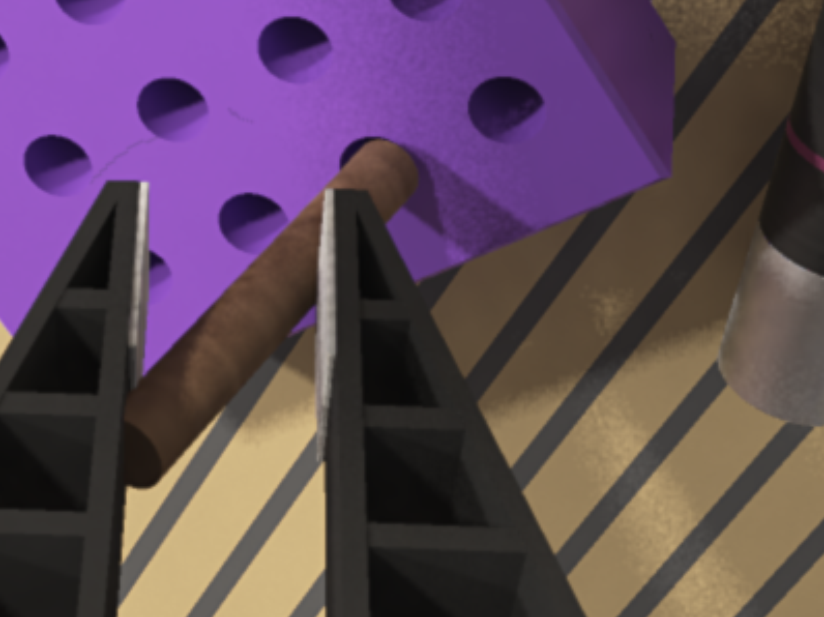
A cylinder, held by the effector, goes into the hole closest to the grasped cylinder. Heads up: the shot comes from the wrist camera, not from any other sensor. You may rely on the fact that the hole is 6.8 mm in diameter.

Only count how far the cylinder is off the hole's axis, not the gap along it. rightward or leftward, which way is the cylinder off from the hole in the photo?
rightward
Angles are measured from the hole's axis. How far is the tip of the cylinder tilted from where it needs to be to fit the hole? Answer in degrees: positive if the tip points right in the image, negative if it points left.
+17°
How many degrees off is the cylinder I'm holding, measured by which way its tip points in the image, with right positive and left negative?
17°
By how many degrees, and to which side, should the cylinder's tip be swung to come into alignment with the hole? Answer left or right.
17 degrees, left
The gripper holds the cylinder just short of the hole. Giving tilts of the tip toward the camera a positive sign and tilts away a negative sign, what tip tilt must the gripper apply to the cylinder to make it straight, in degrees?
-5°
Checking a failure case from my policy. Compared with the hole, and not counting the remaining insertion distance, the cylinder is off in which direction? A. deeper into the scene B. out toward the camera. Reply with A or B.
B
